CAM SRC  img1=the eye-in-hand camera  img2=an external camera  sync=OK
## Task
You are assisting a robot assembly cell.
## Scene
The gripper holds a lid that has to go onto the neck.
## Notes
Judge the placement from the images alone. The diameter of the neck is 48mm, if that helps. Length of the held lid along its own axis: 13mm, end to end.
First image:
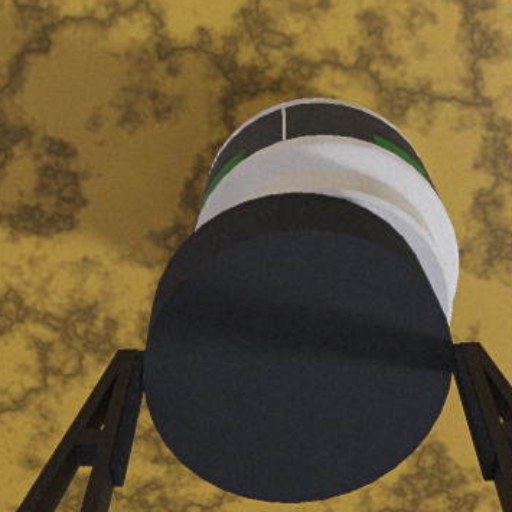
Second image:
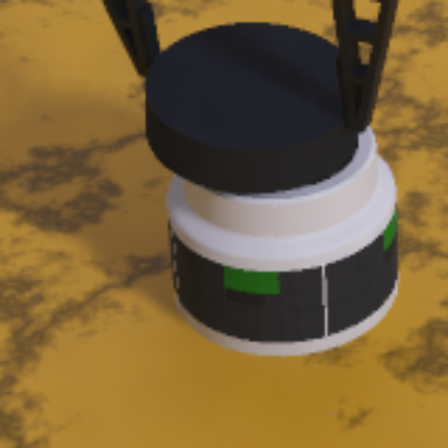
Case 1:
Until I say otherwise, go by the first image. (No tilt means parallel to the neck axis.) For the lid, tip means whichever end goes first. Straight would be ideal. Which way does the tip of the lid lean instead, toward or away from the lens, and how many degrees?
Toward the lens, 2°
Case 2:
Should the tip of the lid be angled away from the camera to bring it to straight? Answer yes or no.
yes
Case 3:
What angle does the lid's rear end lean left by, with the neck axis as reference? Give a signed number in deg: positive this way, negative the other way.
-5
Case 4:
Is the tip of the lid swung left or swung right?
It's swung left.
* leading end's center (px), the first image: (292, 321)
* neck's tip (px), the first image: (328, 307)
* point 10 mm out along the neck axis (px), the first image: (331, 341)
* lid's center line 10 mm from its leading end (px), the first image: (298, 358)
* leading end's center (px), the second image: (252, 127)
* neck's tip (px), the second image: (278, 144)
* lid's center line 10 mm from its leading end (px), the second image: (252, 94)
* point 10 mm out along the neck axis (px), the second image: (276, 110)
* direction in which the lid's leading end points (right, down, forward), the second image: [-0.02, 0.88, 0.48]
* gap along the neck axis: 3.4 mm
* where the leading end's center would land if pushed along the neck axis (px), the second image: (253, 138)
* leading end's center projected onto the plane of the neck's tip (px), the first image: (292, 309)
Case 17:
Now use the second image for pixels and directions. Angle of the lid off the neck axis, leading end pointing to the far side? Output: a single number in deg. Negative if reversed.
4
